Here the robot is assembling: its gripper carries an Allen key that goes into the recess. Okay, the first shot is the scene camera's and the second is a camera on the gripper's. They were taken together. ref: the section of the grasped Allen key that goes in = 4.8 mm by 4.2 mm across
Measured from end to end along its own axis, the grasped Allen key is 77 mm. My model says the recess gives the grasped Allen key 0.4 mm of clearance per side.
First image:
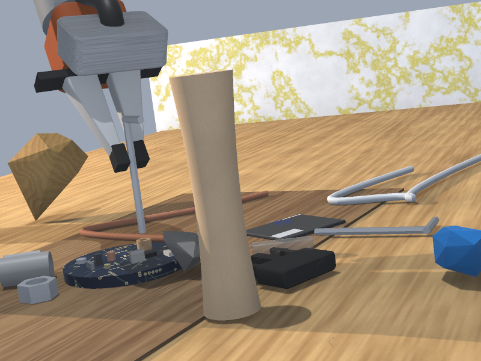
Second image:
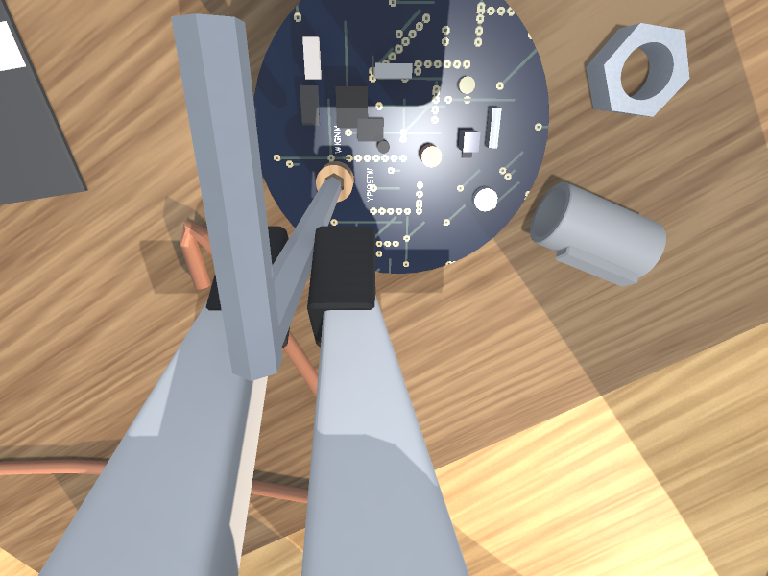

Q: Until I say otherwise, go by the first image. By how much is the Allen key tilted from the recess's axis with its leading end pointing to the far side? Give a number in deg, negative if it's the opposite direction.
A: 0
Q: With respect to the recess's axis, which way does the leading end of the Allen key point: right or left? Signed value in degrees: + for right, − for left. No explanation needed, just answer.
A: 0
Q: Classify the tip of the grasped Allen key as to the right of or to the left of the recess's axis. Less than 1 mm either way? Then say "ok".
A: ok
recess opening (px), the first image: x=143, y=239
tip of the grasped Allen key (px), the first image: x=142, y=233
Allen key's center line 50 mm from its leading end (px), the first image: x=131, y=156
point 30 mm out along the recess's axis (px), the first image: x=136, y=194
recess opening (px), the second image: x=334, y=183
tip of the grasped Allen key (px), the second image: x=332, y=186
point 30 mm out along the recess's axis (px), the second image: x=320, y=213
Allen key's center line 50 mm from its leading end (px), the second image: x=298, y=254
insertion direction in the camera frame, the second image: [-0.02, -0.41, 0.91]
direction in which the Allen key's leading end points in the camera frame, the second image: [-0.01, -0.42, 0.91]
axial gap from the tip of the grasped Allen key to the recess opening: 4.4 mm
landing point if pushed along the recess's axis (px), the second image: x=334, y=182
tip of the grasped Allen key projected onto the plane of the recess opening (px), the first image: x=143, y=239
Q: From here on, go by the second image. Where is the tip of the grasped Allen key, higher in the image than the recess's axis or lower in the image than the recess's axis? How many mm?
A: higher, 0.3 mm
